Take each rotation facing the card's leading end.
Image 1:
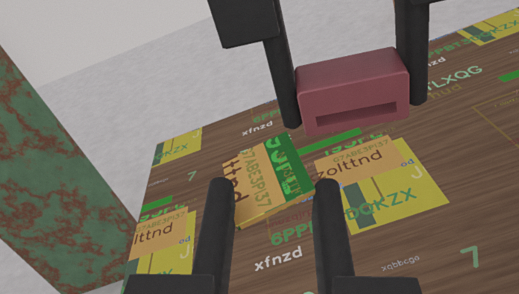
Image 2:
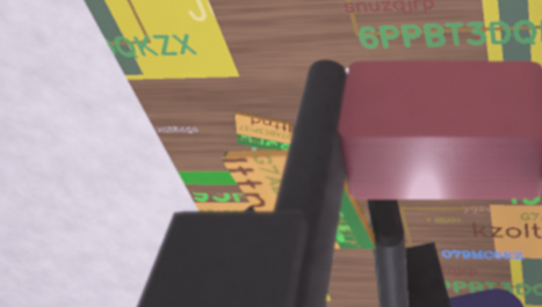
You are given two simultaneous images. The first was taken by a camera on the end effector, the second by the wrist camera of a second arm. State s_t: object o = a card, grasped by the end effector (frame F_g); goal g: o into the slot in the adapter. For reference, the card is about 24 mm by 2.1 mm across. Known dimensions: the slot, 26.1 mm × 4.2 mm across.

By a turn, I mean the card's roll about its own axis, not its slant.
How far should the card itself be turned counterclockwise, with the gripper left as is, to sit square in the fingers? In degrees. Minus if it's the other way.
+23.0
